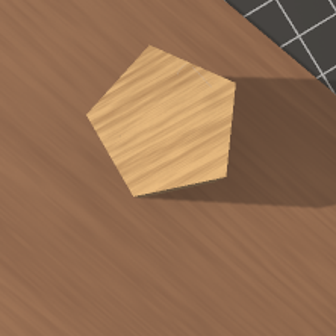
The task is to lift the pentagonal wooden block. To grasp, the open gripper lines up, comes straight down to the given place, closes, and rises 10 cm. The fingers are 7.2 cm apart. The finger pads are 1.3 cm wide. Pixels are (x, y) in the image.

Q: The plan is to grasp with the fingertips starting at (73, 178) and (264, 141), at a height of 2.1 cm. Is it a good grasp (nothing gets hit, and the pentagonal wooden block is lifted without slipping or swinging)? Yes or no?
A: Yes
